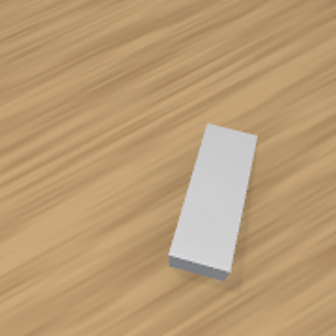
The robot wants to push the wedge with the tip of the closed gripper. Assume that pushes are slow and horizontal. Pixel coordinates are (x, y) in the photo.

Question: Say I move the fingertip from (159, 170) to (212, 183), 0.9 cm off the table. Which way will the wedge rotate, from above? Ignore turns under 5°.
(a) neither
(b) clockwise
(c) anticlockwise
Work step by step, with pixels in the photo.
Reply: In the photo, it goes mostly right.
The center of mass is at (211, 213).
The push's line passes above the center of mass.
Pushing right, above the center of mass, turns it clockwise.
Answer: b
